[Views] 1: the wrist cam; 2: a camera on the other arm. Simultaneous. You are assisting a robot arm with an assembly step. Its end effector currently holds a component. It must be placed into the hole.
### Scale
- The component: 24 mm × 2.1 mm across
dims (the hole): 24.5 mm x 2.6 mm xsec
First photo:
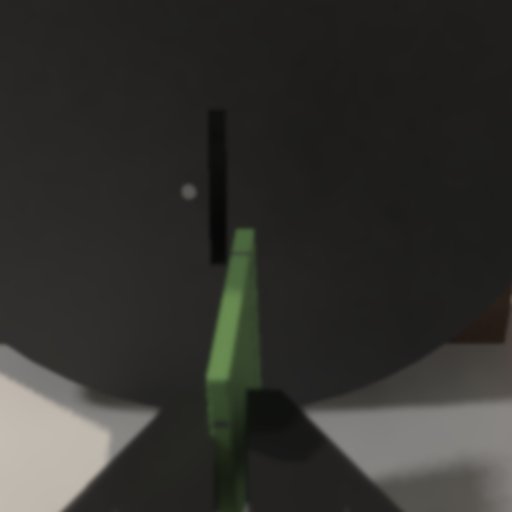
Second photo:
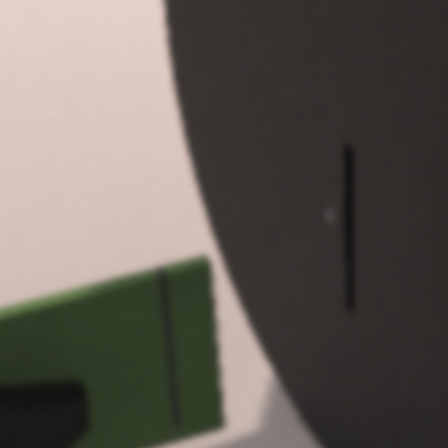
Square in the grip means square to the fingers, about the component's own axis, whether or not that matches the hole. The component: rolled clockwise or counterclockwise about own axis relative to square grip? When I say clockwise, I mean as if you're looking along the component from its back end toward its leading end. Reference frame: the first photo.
counterclockwise
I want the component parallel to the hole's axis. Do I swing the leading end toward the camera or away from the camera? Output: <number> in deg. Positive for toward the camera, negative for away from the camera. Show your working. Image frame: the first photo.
If it were straight, the component would be seen about 32° from end-on
It's seen about 33° from end-on
Its back end leans 33 - 32 = 1° away from the camera, so its leading end points toward the camera
Answer: -1
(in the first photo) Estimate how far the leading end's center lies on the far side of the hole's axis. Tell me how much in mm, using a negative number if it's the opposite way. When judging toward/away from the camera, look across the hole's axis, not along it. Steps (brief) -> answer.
The first photo: leading end at (249, 310), hole at (217, 191)
The second photo: leading end at (216, 343), hole at (349, 230)
Let g be the gap along the axis, d the offset away from the first photo's camera, and s the offset to the right in the first photo
s ≈ 4.3 mm
In the first photo it looks 15.2 mm out along the axis: 0.43 g + 0.9 d - 0.03 s = 15.2
In the second photo it looks 19.5 mm out along the axis: 0.9 g + 0.25 d - 0.35 s = 19.5
Solving: g = 21.5 mm, d = 6.8 mm
Answer: 6.8
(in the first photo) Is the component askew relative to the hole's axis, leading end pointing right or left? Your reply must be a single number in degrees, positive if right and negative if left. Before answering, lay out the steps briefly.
Leading end at (249, 310)
30 mm back along its center line: (225, 460)
If it were straight, that would be at (253, 460)
The difference has a component of 28.0 px left
At about 9.41 px/mm, that's 28.0 / 9.41 = 3.0 mm
Its back end leans asin(3.0 / 30) = 6° that way, so its leading end points right
Answer: 6
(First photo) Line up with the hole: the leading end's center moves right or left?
left
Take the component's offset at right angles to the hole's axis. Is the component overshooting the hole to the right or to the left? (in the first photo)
right
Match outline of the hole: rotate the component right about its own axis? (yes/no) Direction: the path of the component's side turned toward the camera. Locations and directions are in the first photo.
yes
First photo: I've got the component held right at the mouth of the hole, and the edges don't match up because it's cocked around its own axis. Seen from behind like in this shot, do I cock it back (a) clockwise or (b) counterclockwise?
a
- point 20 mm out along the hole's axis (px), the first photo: (216, 259)
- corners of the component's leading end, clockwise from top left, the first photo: (236, 228), (253, 228), (261, 384), (245, 384)
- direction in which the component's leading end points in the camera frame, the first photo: [0.08, -0.56, 0.82]
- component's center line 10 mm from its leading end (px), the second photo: (140, 364)
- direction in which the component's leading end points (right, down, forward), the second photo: [0.91, -0.28, 0.30]
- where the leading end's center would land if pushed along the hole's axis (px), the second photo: (367, 292)
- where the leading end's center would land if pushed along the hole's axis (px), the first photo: (247, 233)
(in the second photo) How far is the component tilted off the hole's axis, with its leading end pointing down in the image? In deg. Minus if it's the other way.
3
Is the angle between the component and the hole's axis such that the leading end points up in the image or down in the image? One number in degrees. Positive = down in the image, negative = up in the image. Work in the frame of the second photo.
3
